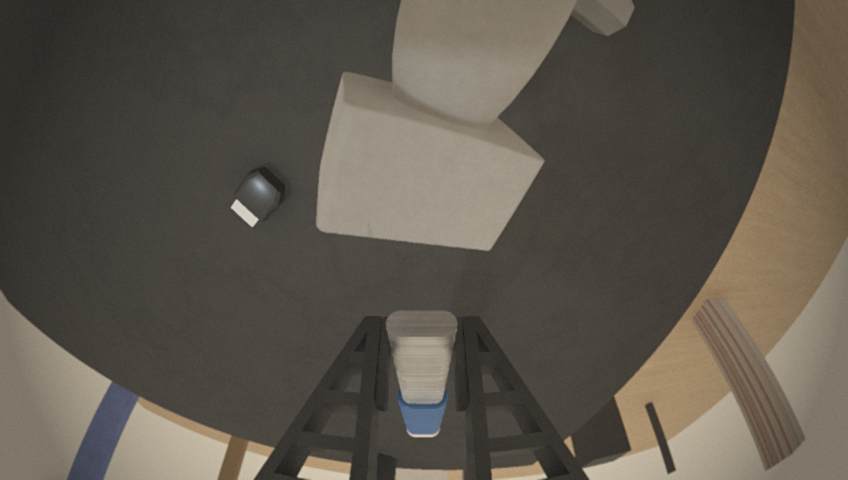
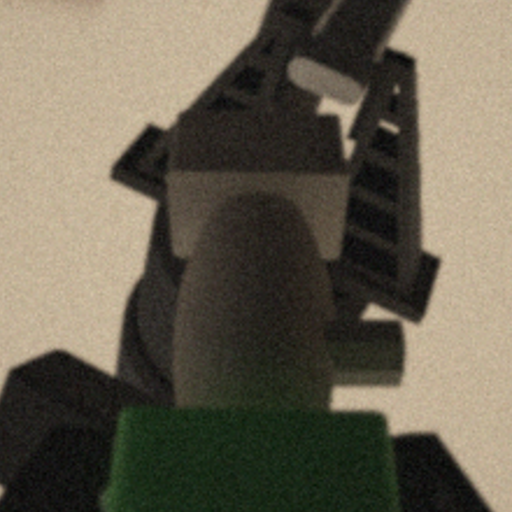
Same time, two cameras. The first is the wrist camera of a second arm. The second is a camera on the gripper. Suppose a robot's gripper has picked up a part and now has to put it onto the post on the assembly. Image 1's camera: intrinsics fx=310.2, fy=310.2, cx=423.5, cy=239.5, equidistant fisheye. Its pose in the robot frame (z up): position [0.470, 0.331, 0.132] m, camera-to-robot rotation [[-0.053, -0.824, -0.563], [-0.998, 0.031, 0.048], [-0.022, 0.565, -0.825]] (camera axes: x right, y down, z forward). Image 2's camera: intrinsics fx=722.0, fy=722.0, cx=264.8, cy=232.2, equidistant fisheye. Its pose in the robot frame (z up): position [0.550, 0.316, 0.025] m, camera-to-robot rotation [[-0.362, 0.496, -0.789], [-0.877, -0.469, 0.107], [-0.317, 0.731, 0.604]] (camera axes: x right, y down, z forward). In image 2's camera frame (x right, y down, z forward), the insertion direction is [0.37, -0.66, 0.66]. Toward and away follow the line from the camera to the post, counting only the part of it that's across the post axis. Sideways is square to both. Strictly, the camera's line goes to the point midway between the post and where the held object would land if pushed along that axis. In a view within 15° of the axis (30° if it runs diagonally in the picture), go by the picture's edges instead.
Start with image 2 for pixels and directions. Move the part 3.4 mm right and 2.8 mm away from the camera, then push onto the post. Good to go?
No. Tilt the part's tail end 19° left and 11° away from the camera, pivoting on its leading end. Twist it 13° clockwise, as seen from its tail end. Then make that move, and push it straight on.
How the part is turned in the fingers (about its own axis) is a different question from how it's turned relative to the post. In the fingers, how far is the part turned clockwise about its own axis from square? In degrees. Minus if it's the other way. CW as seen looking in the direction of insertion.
0
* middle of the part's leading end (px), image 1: (402, 206)
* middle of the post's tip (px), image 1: (421, 323)
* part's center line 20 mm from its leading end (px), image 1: (451, 86)
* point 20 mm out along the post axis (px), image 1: (421, 268)
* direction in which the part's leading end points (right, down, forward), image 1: [-0.35, 0.73, 0.58]
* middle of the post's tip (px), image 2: (324, 82)
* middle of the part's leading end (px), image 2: (258, 152)
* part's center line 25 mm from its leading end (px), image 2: (256, 257)
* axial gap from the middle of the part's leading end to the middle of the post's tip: 31.3 mm
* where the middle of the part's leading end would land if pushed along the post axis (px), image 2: (316, 63)
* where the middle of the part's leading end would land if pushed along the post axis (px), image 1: (409, 310)
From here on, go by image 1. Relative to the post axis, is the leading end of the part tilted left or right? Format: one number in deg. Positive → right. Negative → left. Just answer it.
-21
